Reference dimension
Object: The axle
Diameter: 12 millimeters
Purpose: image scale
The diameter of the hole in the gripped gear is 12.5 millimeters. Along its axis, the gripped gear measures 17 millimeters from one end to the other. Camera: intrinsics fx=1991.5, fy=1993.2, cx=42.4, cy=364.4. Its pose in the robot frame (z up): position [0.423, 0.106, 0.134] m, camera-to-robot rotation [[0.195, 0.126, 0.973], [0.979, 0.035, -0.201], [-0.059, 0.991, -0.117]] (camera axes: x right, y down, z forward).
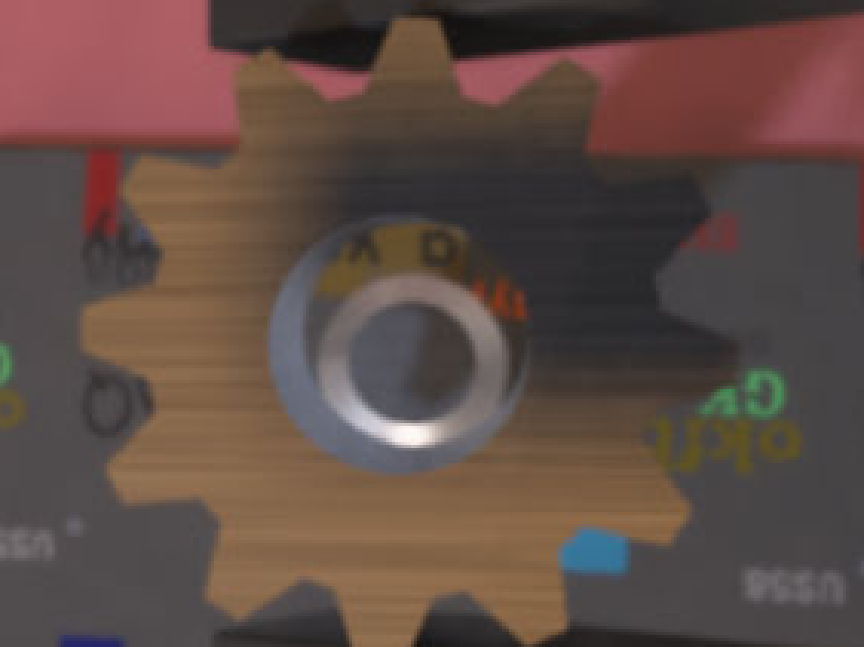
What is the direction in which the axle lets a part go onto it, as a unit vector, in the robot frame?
[1.00, -0.01, 0.00]
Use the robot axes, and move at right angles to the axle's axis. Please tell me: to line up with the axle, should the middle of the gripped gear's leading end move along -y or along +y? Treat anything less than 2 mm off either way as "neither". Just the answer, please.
neither
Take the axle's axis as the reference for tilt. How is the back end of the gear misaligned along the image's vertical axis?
Tilted down
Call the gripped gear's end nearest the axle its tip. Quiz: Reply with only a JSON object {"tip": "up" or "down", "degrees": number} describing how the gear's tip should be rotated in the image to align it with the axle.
{"tip": "down", "degrees": 10}
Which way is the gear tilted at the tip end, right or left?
Right
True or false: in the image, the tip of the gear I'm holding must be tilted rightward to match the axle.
False
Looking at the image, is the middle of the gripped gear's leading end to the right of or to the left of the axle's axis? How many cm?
Right, 0.02 cm
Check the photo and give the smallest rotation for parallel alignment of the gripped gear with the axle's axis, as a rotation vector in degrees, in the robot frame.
[0, -10, -2]
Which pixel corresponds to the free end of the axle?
[411, 363]
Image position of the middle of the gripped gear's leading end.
[414, 333]
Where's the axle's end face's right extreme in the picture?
[476, 361]
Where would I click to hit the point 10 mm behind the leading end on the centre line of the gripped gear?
[405, 340]
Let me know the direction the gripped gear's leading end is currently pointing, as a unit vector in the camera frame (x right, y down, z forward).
[0.23, -0.05, 0.97]
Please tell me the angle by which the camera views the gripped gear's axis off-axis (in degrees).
3 degrees
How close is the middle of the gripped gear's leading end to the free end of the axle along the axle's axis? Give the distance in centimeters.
Unclear when looking along the axis: probably 1.00 to 2.40 cm. A side view would help.
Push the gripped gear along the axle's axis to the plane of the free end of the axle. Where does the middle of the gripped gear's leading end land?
[414, 362]
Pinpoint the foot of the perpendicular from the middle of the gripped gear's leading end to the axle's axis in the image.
[411, 333]
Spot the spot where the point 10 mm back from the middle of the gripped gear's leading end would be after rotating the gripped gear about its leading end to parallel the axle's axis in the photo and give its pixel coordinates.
[414, 306]
